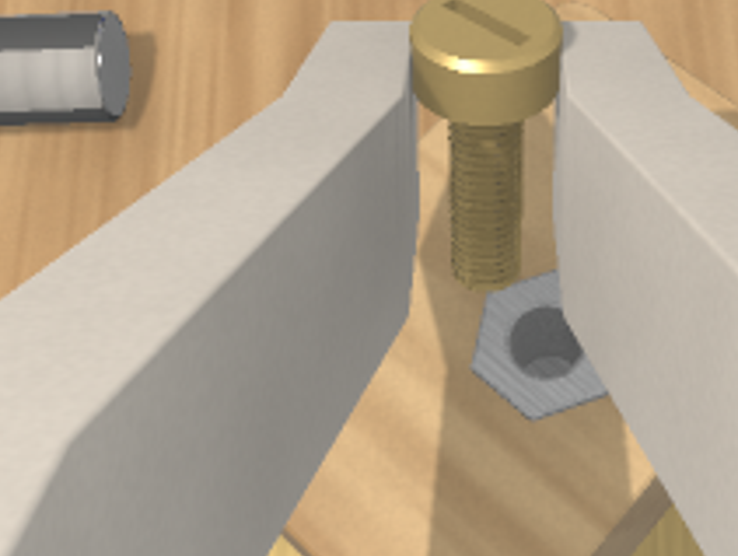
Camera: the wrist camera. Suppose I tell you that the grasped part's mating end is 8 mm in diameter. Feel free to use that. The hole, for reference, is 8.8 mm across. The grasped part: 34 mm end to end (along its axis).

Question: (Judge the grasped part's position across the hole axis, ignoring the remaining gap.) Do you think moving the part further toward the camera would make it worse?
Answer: No
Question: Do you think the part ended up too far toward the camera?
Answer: No
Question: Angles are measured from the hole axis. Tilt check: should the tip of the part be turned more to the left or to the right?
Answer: right
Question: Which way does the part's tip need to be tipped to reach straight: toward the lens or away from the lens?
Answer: Away from the lens, by 23°.
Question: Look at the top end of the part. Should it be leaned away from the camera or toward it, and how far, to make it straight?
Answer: Toward the camera, 23 degrees
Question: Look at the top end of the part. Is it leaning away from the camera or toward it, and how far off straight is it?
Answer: Away from the camera, 23 degrees
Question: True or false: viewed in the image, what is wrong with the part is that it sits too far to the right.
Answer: False
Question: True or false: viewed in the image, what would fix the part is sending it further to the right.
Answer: True
